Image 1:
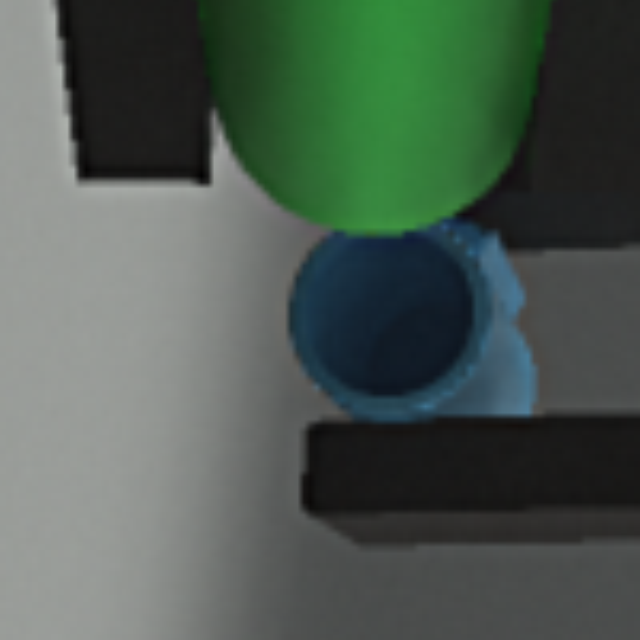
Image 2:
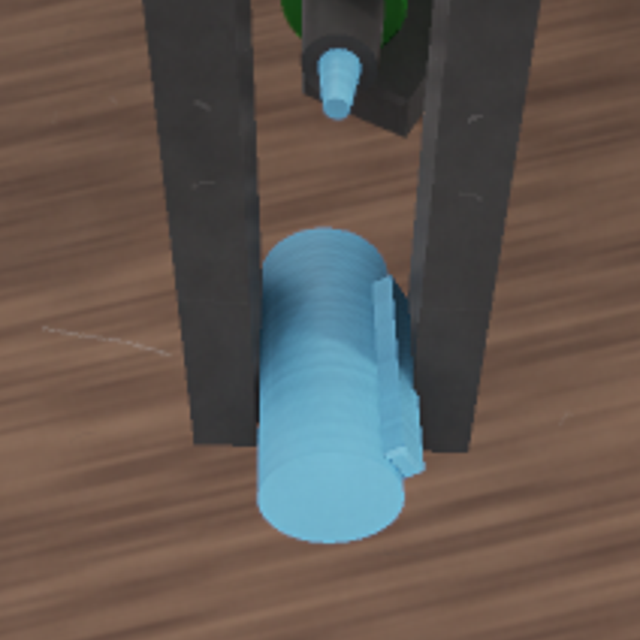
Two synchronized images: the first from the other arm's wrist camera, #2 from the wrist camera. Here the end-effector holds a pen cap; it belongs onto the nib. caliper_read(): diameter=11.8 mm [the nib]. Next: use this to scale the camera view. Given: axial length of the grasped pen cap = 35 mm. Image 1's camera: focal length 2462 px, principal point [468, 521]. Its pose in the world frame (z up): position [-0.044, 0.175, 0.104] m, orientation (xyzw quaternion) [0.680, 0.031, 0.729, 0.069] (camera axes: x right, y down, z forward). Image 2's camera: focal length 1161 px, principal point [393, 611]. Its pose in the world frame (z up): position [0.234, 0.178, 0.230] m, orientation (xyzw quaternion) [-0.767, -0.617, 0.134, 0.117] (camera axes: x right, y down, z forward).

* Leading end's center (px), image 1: [389, 312]
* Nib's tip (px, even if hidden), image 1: [370, 191]
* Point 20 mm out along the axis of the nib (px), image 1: [369, 277]
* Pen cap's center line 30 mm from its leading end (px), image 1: [440, 376]
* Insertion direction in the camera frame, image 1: [0.04, -0.18, -0.98]
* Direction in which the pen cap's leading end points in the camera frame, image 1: [-0.12, -0.10, -0.99]
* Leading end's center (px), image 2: [324, 278]
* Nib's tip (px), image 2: [336, 108]
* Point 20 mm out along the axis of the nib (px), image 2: [328, 225]
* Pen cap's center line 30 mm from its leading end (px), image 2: [330, 466]
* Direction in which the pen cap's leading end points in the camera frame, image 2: [-0.05, -0.84, 0.53]
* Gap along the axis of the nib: 30 mm
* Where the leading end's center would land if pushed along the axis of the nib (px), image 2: [336, 99]
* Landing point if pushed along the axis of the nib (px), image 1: [394, 191]

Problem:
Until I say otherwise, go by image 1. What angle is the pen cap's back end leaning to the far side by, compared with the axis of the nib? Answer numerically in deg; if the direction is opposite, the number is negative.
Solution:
5

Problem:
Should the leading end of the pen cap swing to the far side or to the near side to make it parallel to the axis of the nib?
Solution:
Far side

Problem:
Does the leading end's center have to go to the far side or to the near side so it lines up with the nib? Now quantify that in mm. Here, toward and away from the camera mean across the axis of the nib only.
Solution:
0 mm

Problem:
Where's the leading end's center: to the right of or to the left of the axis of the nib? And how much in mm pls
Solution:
Right, 2 mm

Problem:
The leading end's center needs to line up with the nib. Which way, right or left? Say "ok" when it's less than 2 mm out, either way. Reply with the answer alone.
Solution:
ok

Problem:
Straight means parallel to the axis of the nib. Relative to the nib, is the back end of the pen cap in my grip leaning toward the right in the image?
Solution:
Yes

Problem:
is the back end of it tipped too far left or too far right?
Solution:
right
